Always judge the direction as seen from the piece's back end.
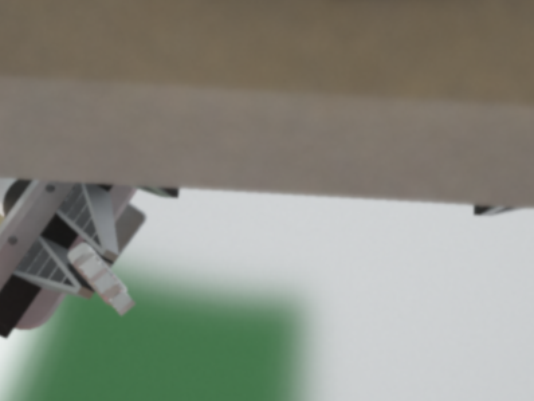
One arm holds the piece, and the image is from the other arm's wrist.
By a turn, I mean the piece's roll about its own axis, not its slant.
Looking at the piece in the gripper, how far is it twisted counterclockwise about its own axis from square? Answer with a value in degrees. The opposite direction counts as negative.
+20
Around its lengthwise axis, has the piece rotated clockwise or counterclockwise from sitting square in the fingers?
counterclockwise
